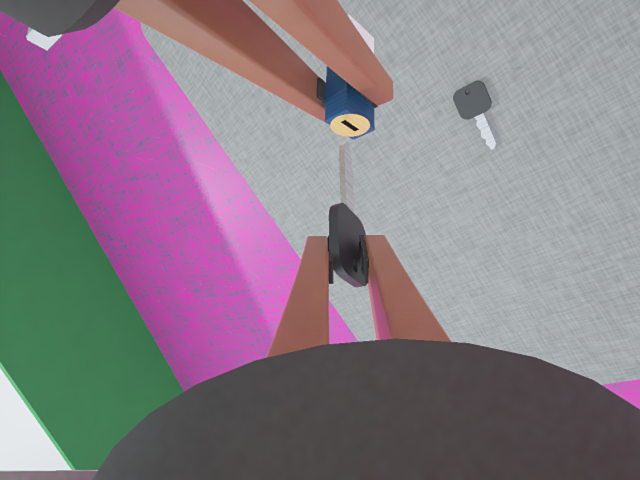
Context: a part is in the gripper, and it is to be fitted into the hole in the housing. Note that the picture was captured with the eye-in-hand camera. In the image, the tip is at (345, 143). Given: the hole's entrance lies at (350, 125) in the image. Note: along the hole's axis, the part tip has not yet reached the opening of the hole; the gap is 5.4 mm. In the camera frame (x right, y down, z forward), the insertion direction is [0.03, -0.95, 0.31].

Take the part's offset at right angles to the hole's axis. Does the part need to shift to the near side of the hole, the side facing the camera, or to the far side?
near
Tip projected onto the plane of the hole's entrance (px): (345, 130)
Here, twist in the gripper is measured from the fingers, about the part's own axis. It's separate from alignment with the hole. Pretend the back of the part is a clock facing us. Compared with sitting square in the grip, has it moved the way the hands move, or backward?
It has moved backward, 26°.
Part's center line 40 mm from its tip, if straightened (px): (343, 255)
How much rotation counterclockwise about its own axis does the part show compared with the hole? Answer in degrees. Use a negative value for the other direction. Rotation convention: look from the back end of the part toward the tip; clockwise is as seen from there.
-17
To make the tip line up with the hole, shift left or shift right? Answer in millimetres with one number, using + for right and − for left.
1
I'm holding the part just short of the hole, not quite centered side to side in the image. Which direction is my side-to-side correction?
Rightward.
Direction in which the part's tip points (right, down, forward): [-0.01, -0.91, 0.41]
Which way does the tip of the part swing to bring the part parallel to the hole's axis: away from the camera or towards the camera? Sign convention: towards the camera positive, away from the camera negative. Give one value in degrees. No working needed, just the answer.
6
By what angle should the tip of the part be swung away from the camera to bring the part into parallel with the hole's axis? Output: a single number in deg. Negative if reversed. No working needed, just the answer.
-6
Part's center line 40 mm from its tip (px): (349, 250)
